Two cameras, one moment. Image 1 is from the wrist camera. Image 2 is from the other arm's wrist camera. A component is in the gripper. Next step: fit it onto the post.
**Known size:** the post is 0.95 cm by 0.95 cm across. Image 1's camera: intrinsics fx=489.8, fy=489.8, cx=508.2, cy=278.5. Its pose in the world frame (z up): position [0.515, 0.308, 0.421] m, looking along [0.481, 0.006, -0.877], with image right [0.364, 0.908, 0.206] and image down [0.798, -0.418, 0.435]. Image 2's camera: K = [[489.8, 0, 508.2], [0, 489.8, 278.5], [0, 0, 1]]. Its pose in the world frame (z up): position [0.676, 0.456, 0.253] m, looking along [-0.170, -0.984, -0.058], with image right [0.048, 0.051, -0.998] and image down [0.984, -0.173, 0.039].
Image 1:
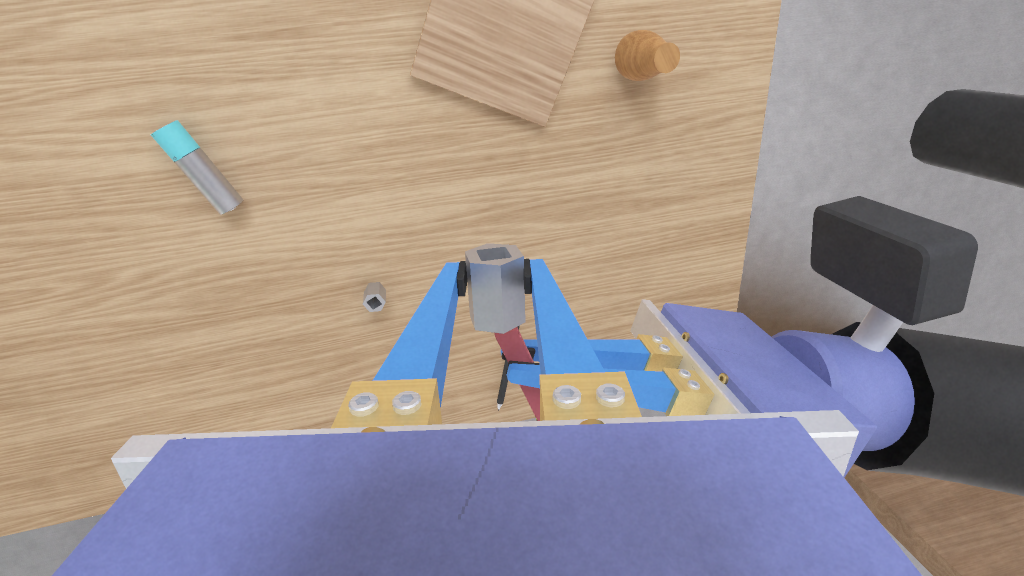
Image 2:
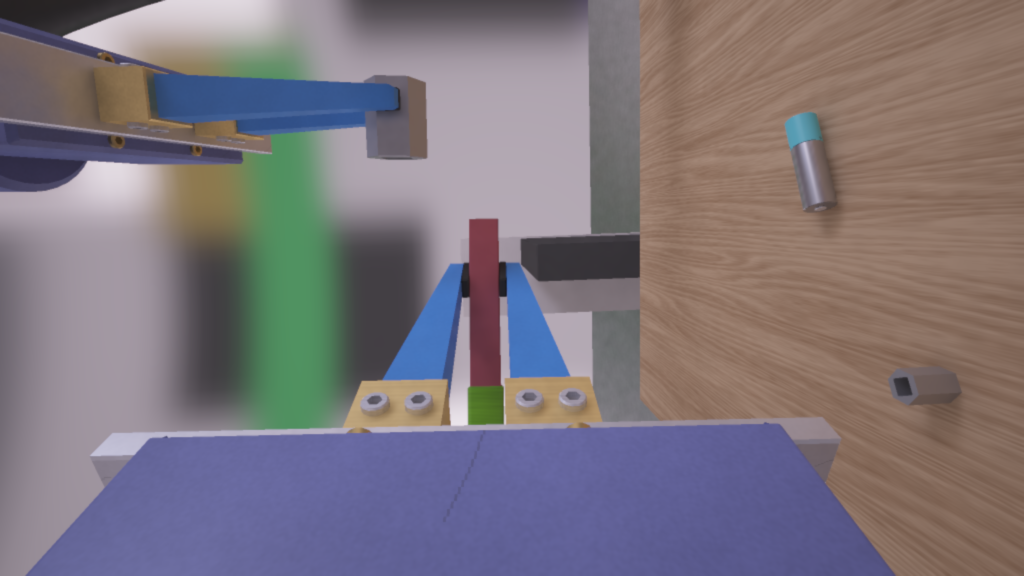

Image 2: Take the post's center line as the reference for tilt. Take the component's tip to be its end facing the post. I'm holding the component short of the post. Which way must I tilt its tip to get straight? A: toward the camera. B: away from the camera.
A

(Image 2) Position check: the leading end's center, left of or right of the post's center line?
Left

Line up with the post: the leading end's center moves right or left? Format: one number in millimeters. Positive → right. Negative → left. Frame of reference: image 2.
28.6

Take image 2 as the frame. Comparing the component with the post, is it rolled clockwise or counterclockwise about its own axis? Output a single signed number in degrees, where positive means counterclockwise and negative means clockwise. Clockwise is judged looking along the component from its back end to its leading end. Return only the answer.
5
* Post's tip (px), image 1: (504, 328)
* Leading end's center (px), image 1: (497, 319)
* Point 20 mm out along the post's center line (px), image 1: (485, 289)
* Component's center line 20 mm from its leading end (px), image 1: (494, 266)
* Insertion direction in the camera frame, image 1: [0.37, 0.81, 0.46]
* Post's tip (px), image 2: (484, 222)
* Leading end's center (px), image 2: (397, 158)
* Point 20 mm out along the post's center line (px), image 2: (483, 165)
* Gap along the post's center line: 22.4 mm
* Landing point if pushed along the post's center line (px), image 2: (396, 222)
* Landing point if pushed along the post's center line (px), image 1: (520, 367)
